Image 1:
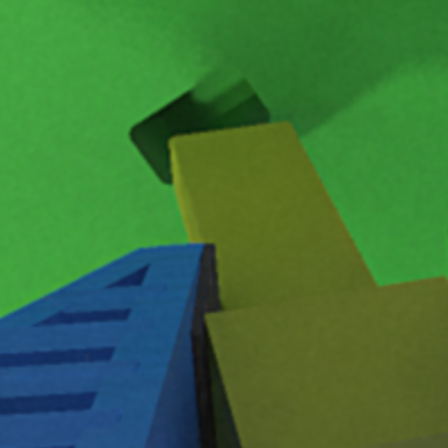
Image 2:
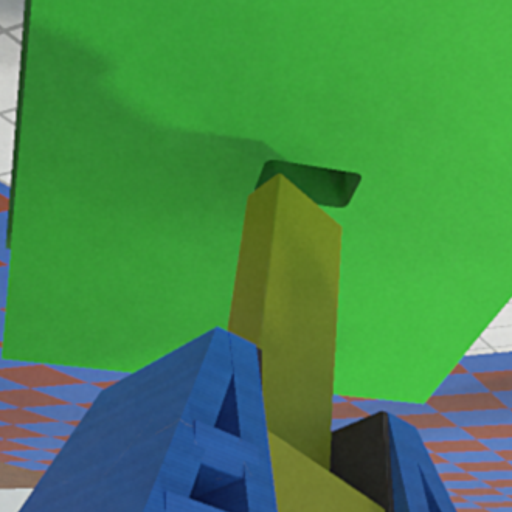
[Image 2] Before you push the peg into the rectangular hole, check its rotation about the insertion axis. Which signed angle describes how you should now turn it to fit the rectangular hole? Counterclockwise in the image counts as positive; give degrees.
+30.0°
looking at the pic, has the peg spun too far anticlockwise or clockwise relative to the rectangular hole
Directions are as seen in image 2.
clockwise
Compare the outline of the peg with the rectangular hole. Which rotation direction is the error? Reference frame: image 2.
Clockwise
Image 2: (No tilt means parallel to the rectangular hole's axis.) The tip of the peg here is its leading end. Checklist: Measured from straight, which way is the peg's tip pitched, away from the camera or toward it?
The tip is pitched 10.7° away from the camera.
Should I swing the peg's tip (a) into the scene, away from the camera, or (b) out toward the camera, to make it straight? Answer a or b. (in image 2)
b
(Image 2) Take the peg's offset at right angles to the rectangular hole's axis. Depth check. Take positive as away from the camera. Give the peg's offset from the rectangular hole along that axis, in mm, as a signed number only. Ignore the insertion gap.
-3.3
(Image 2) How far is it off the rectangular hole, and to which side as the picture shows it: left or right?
1.8 mm to the left
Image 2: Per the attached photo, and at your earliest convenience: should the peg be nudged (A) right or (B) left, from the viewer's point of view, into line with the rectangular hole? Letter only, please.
A
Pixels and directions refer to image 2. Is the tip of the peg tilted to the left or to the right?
The tip is tilted to the right.
